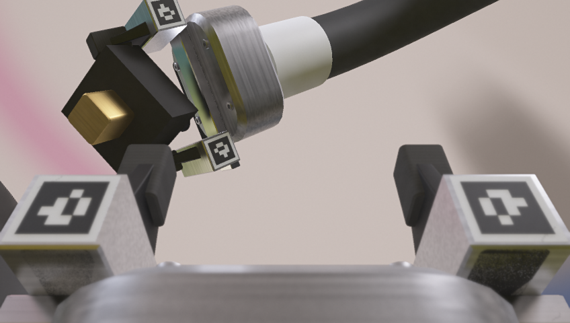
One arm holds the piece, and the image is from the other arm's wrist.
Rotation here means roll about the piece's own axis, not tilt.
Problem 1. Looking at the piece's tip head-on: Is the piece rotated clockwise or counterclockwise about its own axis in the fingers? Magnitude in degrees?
24° counterclockwise

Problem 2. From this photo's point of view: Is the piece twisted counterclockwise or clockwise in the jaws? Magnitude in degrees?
24° counterclockwise
